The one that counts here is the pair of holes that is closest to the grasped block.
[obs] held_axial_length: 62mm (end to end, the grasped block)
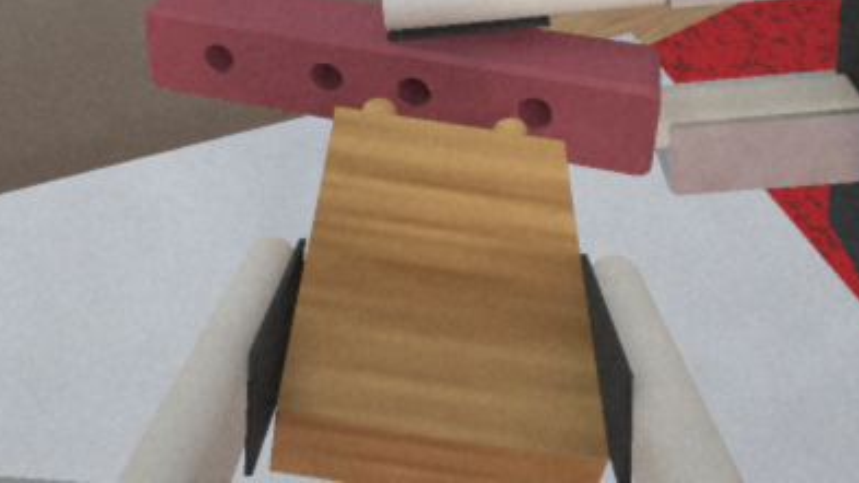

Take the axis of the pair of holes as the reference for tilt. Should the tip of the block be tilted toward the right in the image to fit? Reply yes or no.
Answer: yes
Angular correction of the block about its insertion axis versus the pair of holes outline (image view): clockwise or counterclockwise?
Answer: counterclockwise
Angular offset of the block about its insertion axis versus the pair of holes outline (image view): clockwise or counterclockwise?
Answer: clockwise
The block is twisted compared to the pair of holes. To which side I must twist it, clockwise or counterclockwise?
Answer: Counterclockwise
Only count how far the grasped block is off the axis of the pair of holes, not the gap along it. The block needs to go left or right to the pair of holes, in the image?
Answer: Right
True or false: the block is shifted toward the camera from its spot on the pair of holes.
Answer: True
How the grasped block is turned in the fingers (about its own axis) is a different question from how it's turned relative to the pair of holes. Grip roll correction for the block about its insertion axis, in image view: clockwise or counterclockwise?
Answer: counterclockwise
